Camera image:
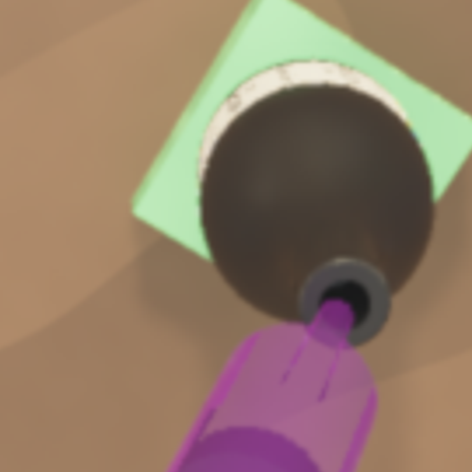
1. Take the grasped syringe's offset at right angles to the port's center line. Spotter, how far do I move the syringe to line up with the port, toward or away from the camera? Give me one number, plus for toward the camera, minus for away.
+0.8 mm
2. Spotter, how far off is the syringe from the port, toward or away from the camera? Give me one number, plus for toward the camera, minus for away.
-0.8 mm
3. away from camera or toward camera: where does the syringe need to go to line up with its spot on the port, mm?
toward camera, 0.8 mm
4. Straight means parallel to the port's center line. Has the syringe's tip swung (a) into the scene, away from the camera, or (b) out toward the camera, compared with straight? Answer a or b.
b
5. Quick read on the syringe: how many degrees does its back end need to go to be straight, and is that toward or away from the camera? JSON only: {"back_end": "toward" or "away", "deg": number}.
{"back_end": "toward", "deg": 2}
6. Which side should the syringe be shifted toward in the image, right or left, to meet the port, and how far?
Right, 1.4 mm
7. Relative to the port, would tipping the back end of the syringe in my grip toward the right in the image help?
Yes
